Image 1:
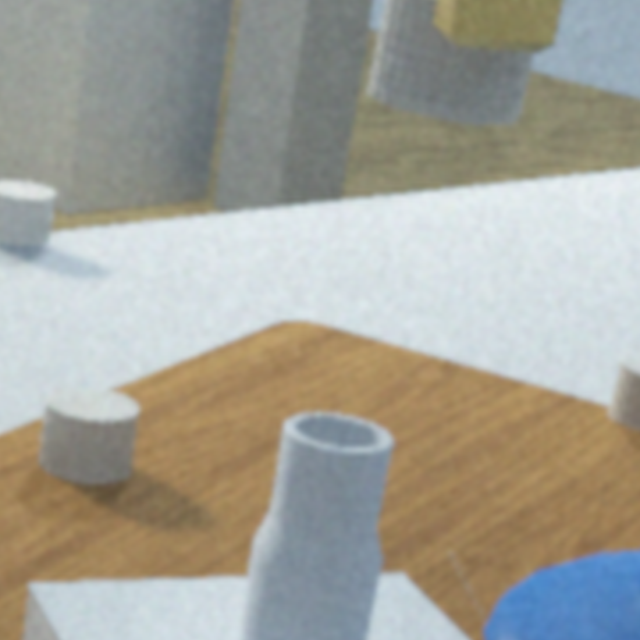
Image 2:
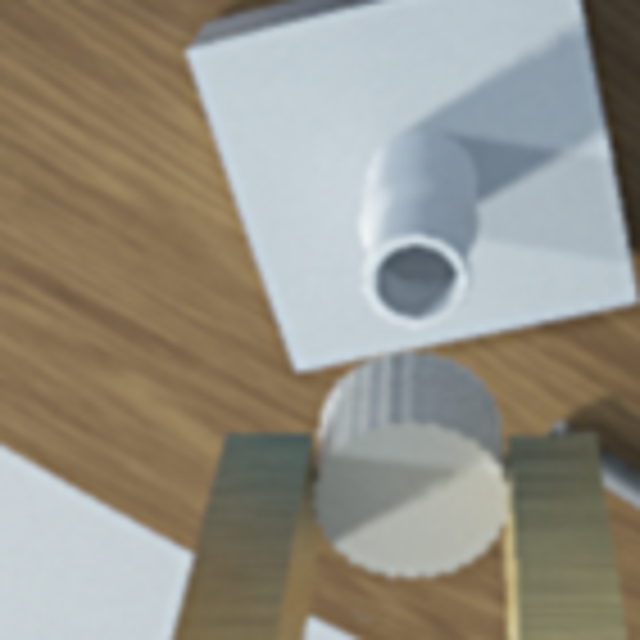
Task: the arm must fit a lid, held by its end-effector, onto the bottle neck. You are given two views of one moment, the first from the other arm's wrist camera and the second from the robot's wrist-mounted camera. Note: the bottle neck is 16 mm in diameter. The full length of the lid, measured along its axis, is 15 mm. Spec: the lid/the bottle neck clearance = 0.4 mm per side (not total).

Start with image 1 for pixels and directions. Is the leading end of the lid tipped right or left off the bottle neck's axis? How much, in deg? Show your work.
Leading end at (442, 104)
10 mm back along its center line: (459, 29)
If it were straight, that would be at (457, 28)
The difference has a component of 2.4 px right
At about 7.59 px/mm, that's 2.4 / 7.59 = 0.3 mm
Its back end leans asin(0.3 / 10) = 2° that way, so its leading end points left
=> left, 2 deg
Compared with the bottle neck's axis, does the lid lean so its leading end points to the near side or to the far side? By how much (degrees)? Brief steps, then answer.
If it were straight, the lid would be seen about 81° from end-on
It's seen about 80° from end-on
Its back end leans 81 - 80 = 1° to the near side, so its leading end points to the far side
=> far side, 1 deg
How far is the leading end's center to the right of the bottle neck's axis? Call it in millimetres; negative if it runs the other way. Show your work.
Leading end at (442, 104), bottle neck at (338, 431)
Gap along the axis ≈ 48.0 mm
Pushed straight on, it lands at (381, 437)
Its miss has a component of 42.7 px right
Scale that way ≈ 6.87 px/mm
Offset = 42.7 / 6.87 = 6.2 mm
=> +6.2
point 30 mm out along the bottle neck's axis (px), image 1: (374, 230)
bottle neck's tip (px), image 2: (416, 282)
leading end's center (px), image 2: (411, 428)
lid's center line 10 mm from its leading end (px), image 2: (411, 478)
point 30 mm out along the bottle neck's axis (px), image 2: (411, 389)
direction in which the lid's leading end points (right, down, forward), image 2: [-0.03, -0.47, 0.88]
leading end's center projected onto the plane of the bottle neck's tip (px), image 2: (420, 245)
